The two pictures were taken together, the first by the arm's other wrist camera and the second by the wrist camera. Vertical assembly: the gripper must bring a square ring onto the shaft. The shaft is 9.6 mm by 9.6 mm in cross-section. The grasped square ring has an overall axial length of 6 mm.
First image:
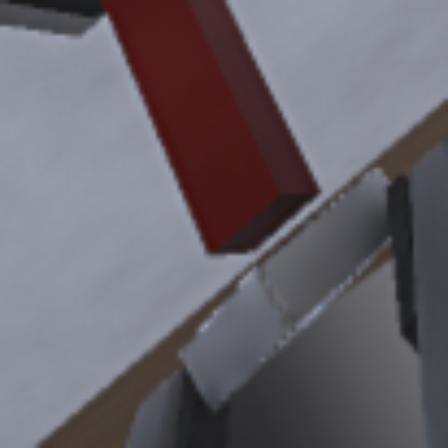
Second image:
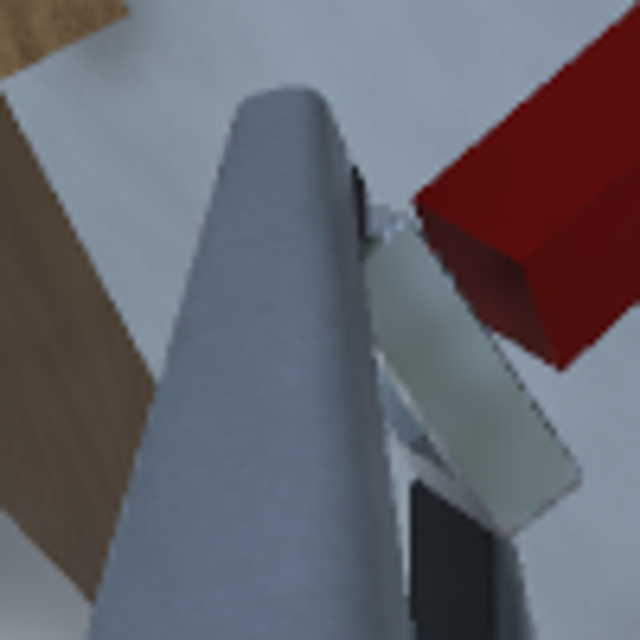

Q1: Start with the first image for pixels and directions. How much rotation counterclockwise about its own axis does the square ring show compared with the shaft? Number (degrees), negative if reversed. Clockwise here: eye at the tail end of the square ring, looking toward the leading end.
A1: +32
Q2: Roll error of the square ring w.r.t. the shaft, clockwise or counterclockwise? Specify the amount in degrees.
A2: 32° counterclockwise
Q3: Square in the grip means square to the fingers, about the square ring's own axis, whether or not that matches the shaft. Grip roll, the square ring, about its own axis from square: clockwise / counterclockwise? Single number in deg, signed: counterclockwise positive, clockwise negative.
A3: +31
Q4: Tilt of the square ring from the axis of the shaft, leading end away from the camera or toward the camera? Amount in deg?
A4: 8° toward
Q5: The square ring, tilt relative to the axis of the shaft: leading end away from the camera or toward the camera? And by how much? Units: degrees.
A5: 8° toward
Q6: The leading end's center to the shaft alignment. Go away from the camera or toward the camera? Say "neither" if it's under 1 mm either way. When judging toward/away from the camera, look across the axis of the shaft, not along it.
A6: neither
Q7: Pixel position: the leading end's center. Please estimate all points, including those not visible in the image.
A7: (280, 256)
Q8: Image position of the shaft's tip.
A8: (266, 224)
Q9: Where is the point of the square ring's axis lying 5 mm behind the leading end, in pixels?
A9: (311, 306)
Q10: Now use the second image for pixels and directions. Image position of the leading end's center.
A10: (454, 329)
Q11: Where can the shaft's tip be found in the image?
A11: (486, 286)
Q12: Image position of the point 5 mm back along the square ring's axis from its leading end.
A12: (385, 379)
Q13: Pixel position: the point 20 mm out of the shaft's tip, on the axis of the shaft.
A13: (234, 511)
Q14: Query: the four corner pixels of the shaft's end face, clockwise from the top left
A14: (410, 198), (520, 263), (561, 373), (454, 307)
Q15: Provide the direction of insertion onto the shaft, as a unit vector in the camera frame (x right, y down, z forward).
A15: [0.72, -0.62, 0.32]
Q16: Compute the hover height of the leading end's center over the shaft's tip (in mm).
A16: 3
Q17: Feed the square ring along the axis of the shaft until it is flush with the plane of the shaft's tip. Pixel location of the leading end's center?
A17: (494, 293)
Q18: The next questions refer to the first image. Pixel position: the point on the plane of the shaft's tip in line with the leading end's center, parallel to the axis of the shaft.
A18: (265, 222)
